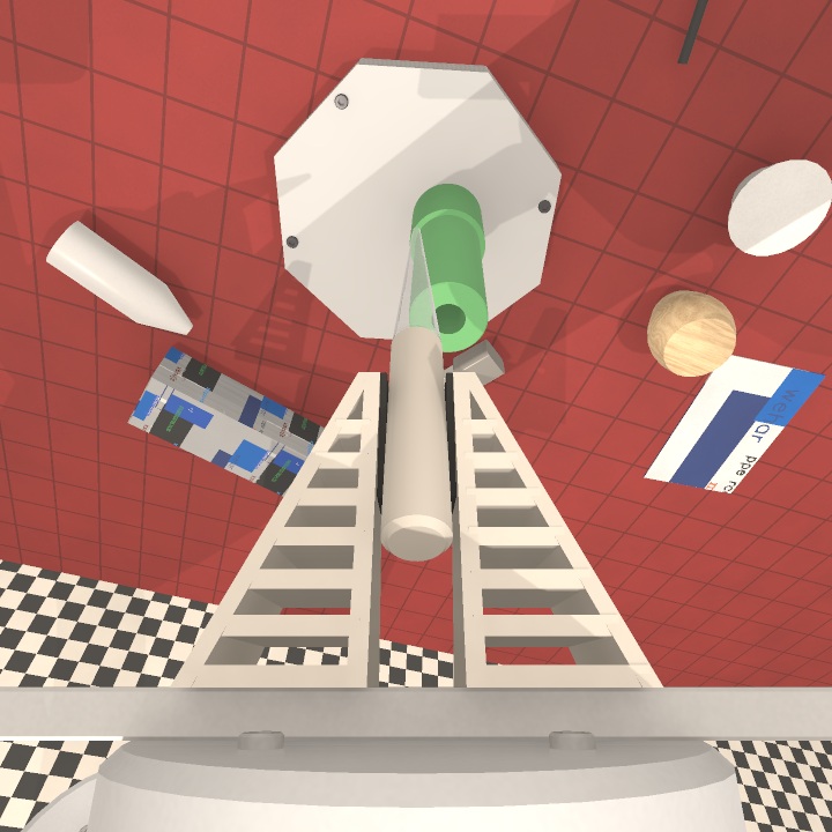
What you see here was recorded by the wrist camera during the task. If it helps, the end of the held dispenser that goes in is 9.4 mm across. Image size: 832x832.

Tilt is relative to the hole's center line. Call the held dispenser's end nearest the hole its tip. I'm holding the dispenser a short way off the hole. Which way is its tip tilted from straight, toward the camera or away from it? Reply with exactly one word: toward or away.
toward
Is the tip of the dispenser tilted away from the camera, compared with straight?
No
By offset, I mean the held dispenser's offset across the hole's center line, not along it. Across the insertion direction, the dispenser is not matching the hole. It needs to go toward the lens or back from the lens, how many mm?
Back from the lens, 28.7 mm.
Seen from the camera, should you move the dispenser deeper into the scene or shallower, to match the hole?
Deeper
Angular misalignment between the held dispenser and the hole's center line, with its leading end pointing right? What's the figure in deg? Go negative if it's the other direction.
-2
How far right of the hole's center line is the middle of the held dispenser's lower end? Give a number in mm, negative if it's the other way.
-9.2
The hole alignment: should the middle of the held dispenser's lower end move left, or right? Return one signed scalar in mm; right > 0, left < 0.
9.2
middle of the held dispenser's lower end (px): (416, 230)
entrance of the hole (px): (448, 319)
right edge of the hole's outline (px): (465, 319)
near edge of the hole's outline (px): (449, 303)
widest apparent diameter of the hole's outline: 34 px
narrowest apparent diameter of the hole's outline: 30 px
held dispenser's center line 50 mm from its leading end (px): (416, 342)
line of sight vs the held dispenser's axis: 24 degrees
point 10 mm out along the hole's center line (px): (448, 337)
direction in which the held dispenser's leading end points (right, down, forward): [0.00, -0.67, 0.75]
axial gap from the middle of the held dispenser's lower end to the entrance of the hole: 6.3 mm
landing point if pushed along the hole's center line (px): (417, 221)
